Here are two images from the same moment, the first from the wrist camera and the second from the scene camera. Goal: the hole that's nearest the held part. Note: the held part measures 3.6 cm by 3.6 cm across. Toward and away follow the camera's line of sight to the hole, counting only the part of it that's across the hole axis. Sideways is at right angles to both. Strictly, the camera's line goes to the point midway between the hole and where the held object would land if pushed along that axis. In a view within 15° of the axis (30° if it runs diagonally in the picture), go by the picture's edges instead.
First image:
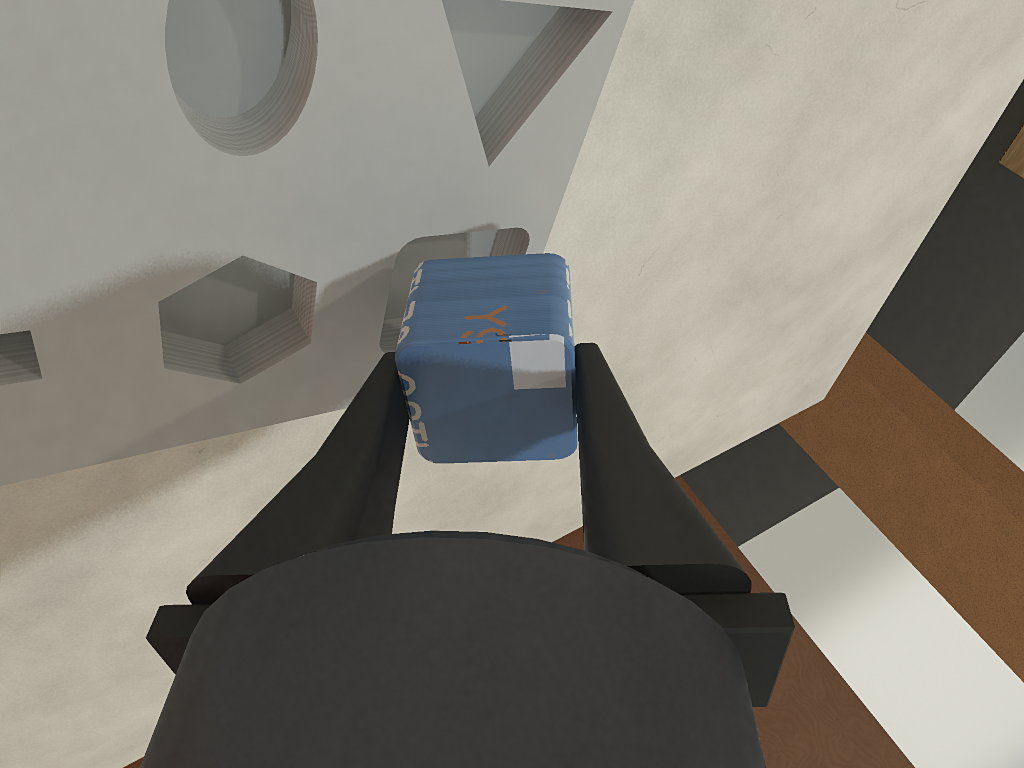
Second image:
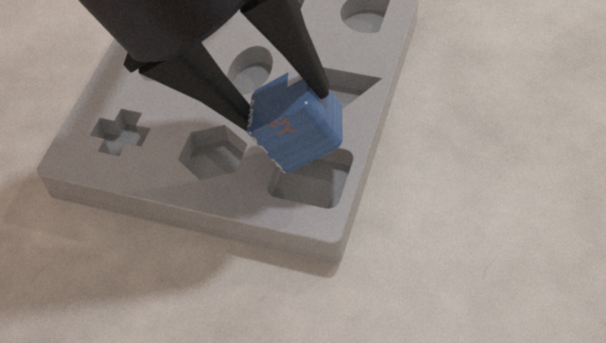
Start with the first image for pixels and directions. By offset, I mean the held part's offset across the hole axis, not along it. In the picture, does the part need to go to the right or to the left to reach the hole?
It needs to go to the left.

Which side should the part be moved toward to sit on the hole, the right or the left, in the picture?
left

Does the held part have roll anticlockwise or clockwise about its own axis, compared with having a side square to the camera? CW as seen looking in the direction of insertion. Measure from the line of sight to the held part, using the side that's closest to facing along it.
anticlockwise

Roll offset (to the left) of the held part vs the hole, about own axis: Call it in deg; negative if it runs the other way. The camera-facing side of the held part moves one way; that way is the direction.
19

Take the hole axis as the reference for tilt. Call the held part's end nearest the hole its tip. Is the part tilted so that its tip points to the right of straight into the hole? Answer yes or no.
yes

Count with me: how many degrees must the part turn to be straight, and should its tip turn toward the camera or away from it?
24 degrees, toward the camera.

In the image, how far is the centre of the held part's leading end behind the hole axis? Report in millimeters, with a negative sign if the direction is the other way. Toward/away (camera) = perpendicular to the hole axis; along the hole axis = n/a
-5.9
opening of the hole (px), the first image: [454, 293]
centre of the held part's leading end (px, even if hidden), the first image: [496, 318]
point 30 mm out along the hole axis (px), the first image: [510, 371]
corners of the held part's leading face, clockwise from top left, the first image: [415, 261], [565, 253], [569, 368], [437, 374]
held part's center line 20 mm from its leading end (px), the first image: [493, 372]
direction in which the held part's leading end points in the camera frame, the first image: [0.03, -0.67, 0.74]
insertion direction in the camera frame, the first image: [-0.49, -0.70, 0.52]
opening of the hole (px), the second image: [310, 172]
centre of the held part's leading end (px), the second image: [313, 138]
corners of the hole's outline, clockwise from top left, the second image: [286, 137], [356, 151], [336, 211], [263, 194]
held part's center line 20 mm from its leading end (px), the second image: [290, 112]
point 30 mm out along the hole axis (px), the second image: [307, 137]
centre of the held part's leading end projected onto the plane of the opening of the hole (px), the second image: [314, 161]
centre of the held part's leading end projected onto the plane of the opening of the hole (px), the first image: [461, 269]

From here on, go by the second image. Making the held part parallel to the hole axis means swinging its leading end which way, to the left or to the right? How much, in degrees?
30° left

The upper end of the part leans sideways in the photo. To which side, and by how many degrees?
Left, 30°

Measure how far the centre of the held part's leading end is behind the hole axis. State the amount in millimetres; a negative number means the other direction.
7.2
